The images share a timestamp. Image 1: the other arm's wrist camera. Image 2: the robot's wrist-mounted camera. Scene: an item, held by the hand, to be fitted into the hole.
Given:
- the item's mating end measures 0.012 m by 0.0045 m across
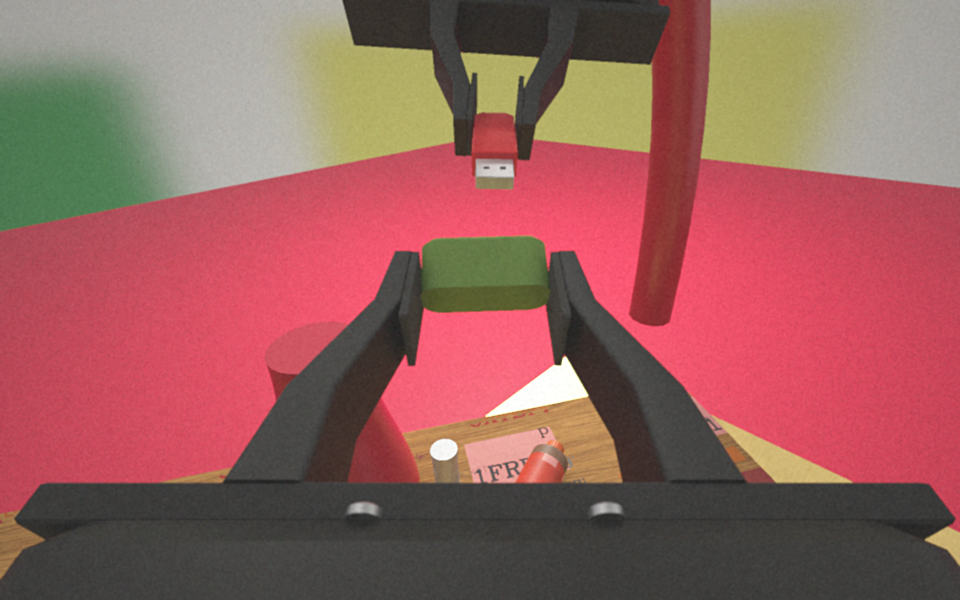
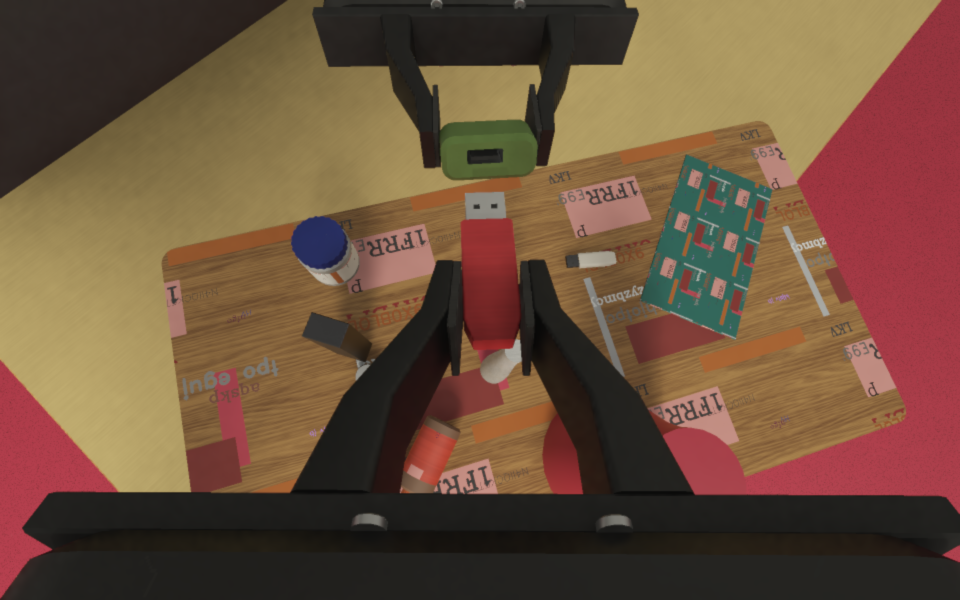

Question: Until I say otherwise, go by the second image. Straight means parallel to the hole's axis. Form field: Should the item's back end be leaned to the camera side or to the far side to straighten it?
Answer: The back end should be leaned 20.2° to the camera side.
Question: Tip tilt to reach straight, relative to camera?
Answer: 20.2° away from the camera.
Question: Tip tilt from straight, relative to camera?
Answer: 20.2° toward the camera.
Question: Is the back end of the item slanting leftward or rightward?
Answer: It slants leftward.
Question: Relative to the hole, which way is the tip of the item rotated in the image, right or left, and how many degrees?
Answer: Right, 7.7 degrees
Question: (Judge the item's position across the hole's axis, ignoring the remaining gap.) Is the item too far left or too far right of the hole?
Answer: left
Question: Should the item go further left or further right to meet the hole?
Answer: right
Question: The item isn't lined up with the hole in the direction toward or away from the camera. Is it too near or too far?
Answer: Too far
